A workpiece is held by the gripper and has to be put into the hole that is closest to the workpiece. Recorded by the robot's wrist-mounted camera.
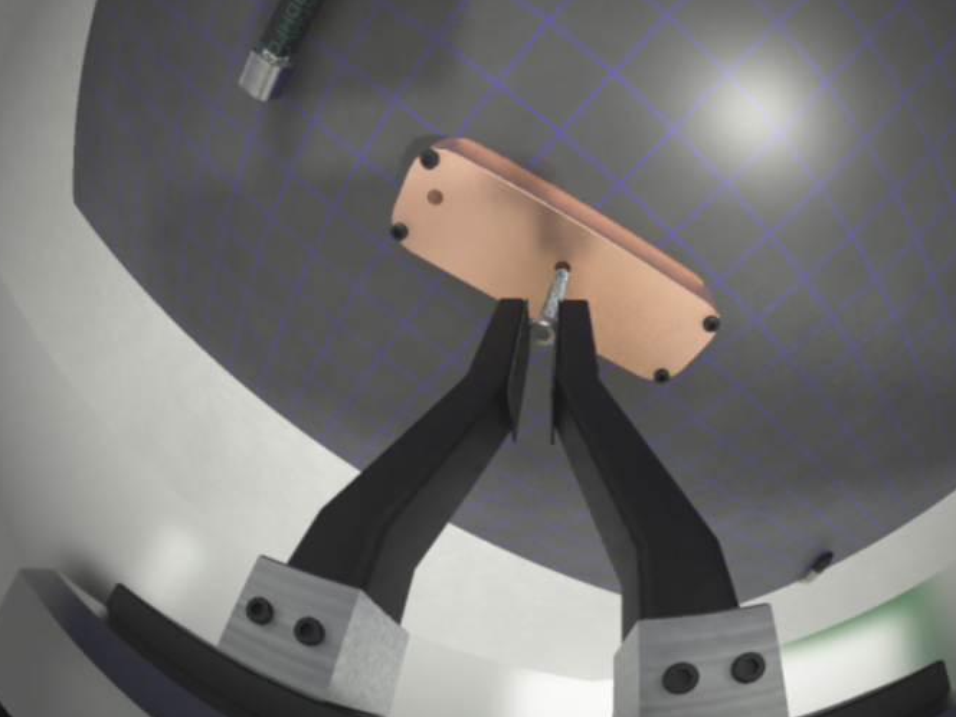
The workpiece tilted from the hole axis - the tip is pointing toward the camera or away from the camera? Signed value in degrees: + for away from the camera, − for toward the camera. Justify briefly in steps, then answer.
If it were straight, the workpiece would be seen about 28° from end-on
It's seen about 29° from end-on
Its tail end leans 29 - 28 = 1° away from the camera, so its tip points toward the camera
Answer: -1
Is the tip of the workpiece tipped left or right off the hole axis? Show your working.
Tip at (562, 275)
30 mm back along its center line: (544, 327)
If it were straight, that would be at (553, 327)
The difference has a component of 8.0 px left
At about 3.72 px/mm, that's 8.0 / 3.72 = 2.2 mm
Its tail end leans asin(2.2 / 30) = 4° that way, so its tip points right
Answer: Right
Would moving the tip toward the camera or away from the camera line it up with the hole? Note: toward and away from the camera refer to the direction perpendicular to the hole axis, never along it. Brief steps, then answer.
Tip at (562, 275), hole at (562, 268)
Gap along the axis ≈ 1.5 mm
Pushed straight in, it lands at (562, 273)
Its miss has a component of 4.5 px away from the camera
Scale that way ≈ 2.67 px/mm
Offset = 4.5 / 2.67 = 1.7 mm
Answer: Toward
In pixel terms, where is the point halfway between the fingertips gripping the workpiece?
(543, 325)
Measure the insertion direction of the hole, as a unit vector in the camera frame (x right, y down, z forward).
[0.15, -0.49, 0.86]
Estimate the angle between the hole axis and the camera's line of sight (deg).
27 degrees
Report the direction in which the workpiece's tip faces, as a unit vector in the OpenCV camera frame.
[0.22, -0.49, 0.84]
